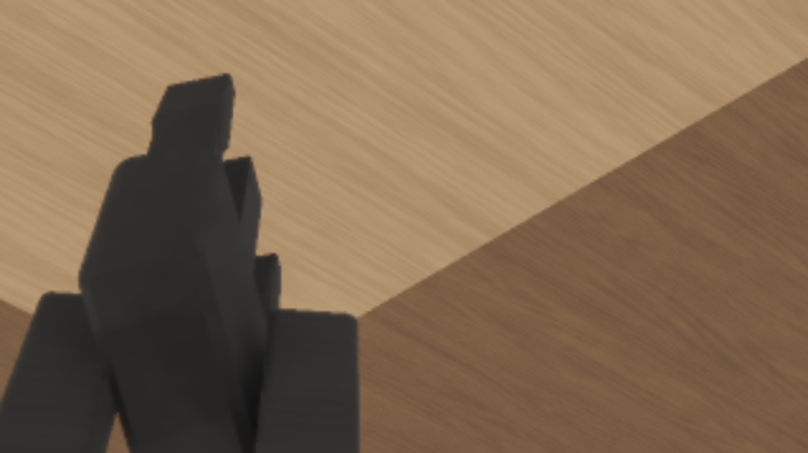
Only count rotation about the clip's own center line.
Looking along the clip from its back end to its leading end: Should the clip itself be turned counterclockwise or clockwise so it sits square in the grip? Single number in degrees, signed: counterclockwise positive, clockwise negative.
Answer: -16.7
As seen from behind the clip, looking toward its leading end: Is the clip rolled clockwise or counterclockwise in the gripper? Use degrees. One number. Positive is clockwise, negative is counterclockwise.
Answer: -16.7
